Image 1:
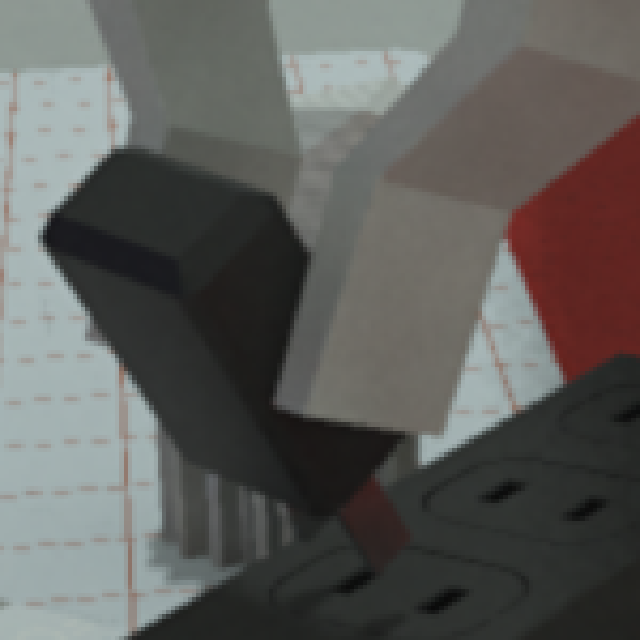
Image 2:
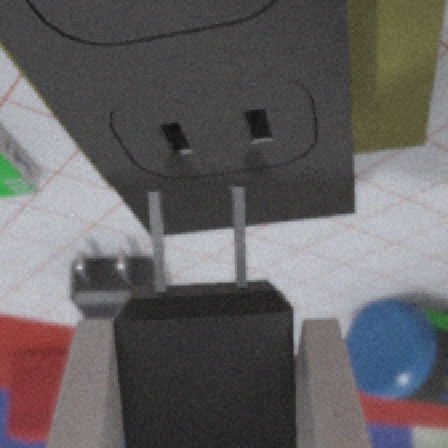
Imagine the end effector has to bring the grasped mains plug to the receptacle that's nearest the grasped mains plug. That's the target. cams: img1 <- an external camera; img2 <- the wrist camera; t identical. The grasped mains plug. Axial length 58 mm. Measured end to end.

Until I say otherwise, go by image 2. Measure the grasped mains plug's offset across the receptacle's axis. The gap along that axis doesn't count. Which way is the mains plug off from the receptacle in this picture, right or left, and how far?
Left, 3.2 mm
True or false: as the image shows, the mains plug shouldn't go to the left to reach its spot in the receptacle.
True
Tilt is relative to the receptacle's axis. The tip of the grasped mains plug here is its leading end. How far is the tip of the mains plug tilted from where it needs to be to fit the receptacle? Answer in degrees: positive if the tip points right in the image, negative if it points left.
-2°
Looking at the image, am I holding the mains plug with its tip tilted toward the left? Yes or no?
Yes
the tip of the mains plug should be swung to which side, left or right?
right
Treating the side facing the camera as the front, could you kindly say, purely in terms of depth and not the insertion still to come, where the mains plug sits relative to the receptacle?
Behind it
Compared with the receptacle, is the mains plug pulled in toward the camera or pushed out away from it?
Pushed out
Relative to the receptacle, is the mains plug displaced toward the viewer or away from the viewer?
Away from the viewer
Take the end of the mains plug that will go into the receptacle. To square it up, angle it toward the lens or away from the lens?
Away from the lens
